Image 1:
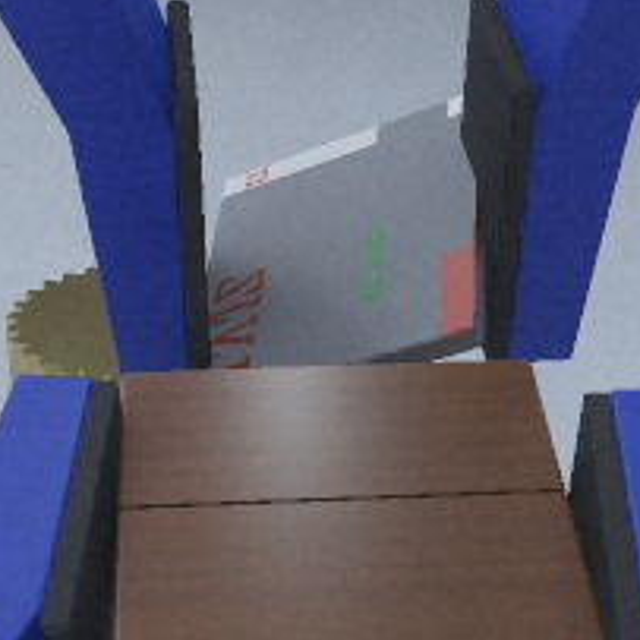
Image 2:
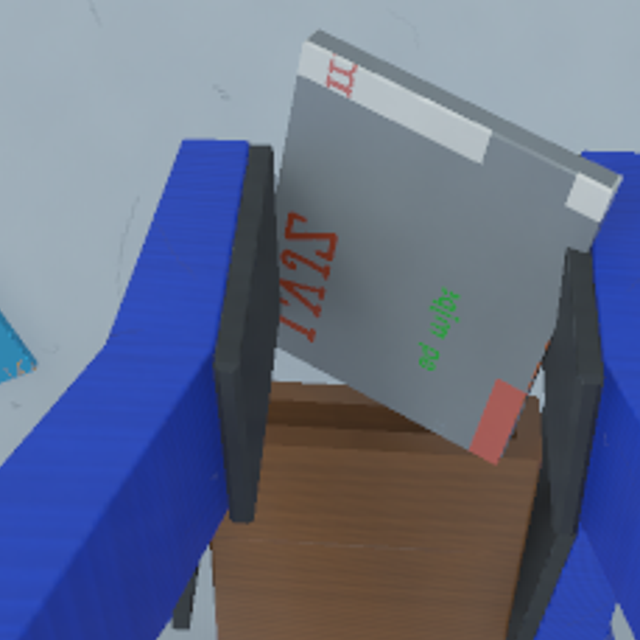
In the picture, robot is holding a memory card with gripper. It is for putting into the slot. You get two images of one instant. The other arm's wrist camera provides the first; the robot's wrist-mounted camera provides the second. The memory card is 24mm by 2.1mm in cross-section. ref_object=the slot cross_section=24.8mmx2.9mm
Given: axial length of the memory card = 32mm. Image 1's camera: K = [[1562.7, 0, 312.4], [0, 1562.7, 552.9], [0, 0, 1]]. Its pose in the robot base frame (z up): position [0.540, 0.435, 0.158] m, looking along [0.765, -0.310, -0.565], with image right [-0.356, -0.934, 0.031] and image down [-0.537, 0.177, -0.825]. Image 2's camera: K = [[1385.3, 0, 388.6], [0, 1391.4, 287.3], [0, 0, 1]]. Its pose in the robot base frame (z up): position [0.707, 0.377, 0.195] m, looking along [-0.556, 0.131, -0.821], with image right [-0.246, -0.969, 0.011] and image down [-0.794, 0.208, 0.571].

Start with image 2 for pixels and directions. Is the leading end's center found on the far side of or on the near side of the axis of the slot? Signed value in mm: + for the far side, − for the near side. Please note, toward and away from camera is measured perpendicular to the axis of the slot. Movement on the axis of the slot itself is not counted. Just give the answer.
0
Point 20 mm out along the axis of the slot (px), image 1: (309, 250)
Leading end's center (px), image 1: (325, 383)
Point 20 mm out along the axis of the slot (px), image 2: (384, 249)
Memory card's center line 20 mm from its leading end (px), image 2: (424, 228)
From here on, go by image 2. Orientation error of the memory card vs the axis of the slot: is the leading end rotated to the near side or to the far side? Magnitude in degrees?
3° to the far side
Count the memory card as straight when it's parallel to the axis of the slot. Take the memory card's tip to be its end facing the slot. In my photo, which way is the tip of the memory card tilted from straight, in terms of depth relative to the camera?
Away from the camera
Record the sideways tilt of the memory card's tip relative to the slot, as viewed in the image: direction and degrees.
Left, 8°
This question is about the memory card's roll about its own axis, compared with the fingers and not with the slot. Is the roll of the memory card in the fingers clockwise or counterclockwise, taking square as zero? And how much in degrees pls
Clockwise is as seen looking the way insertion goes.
25° clockwise
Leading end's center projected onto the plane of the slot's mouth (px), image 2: (374, 414)
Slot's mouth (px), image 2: (373, 417)
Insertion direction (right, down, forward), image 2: [-0.05, 0.71, 0.70]
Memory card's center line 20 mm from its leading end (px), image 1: (343, 225)
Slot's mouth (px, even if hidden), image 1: (327, 405)
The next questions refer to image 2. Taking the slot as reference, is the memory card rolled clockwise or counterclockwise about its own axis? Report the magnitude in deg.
25° clockwise
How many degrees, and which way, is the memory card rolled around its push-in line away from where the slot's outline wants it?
25° clockwise.
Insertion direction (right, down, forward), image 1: [0.06, 0.70, -0.71]
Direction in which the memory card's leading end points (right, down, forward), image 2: [-0.19, 0.66, 0.72]
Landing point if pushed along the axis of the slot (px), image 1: (328, 409)
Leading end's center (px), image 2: (376, 391)
